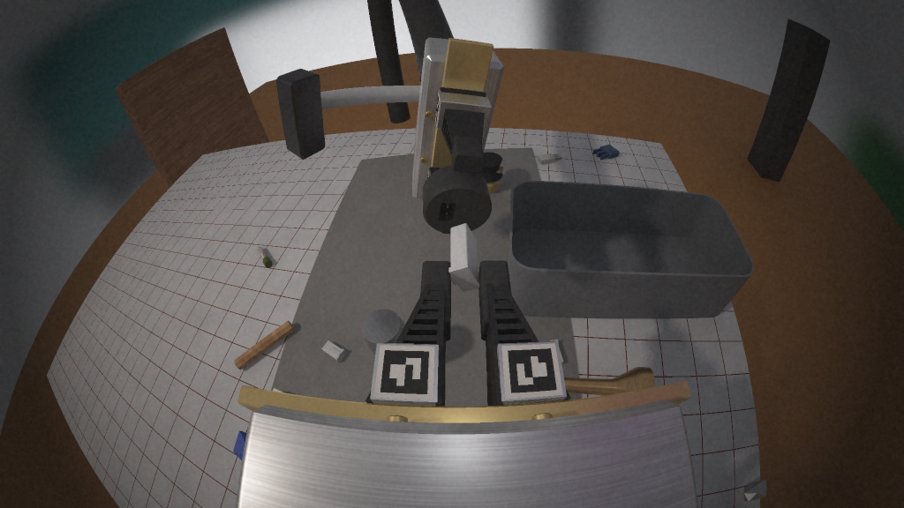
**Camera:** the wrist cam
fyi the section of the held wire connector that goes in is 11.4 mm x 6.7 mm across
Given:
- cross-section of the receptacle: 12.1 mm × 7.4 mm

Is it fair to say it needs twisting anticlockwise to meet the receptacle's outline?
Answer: No
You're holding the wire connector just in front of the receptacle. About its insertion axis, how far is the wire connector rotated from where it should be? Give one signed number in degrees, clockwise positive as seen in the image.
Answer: -33°
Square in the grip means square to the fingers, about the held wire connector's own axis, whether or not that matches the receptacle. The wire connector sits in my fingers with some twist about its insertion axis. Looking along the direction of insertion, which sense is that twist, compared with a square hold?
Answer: Counterclockwise
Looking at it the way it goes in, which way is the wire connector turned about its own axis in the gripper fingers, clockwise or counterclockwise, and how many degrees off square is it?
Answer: 24° counterclockwise
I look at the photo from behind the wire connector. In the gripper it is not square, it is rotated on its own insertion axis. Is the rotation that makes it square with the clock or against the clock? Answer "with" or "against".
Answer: with
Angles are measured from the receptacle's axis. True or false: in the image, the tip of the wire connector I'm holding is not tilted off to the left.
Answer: True
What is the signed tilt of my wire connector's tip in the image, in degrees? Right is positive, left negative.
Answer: 4°
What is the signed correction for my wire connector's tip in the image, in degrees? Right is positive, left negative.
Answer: -4°
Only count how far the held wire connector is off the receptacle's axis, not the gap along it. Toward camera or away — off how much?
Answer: 12 mm toward the camera.
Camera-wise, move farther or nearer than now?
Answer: Farther
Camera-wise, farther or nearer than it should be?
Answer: Nearer
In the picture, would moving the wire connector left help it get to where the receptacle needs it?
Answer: Yes
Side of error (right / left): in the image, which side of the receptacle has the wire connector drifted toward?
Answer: Right
